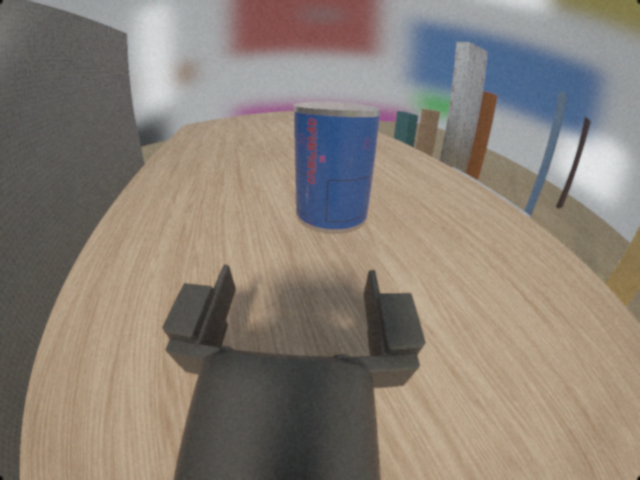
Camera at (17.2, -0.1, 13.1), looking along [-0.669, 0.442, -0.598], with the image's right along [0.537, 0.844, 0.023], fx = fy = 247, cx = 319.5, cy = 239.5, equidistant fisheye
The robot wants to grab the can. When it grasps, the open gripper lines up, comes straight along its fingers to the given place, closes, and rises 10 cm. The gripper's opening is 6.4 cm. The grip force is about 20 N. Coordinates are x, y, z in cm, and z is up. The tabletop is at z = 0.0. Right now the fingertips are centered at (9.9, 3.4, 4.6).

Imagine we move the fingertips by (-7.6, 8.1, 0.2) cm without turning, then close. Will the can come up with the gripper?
No

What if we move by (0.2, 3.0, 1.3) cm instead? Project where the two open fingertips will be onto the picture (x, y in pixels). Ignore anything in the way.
(286, 240) and (415, 244)

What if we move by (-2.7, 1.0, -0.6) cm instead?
(238, 250) and (347, 254)

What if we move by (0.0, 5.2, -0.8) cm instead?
(321, 256) and (425, 258)
